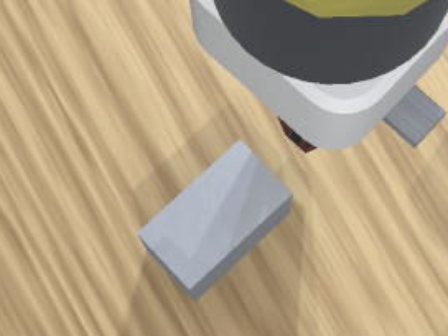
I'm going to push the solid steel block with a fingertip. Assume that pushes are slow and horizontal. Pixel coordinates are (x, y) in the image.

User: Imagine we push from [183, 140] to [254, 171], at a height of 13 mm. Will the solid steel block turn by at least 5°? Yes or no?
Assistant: Yes
